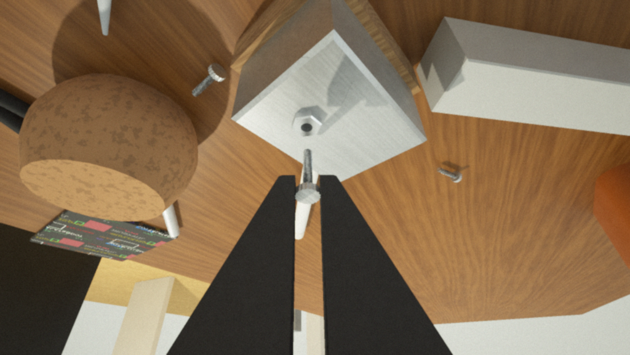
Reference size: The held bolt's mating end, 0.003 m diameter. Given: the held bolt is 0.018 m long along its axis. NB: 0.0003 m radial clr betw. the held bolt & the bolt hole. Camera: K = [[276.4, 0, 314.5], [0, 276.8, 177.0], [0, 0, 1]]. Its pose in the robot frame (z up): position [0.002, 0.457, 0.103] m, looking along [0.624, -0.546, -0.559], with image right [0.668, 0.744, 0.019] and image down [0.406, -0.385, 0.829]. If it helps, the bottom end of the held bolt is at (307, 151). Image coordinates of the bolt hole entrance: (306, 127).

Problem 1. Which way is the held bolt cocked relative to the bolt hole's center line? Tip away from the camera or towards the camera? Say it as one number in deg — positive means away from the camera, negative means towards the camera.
6.9
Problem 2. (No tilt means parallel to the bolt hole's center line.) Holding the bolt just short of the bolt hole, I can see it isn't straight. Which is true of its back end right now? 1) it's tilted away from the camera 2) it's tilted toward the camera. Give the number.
2
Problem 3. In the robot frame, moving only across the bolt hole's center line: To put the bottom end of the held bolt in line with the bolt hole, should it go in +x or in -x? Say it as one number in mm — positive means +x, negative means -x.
-7
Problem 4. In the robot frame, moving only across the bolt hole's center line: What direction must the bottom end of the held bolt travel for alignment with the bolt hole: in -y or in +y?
+y
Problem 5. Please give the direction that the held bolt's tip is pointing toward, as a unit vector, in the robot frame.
[0.09, -0.08, -0.99]
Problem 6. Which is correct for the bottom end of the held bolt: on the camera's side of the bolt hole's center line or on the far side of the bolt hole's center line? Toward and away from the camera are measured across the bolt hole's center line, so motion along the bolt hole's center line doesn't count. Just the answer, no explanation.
far side
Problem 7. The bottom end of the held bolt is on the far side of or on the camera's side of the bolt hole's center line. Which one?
far side
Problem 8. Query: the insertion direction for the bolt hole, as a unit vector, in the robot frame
[0.00, 0.00, -1.00]
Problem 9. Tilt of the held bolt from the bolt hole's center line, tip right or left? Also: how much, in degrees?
right, 0.2°
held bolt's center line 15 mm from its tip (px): (307, 188)
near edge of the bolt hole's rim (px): (306, 123)
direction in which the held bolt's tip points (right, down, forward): [-0.02, -0.76, 0.65]
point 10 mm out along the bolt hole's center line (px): (306, 153)
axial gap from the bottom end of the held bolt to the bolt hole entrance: 2 mm
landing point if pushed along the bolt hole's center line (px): (307, 146)
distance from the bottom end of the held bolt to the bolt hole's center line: 9 mm
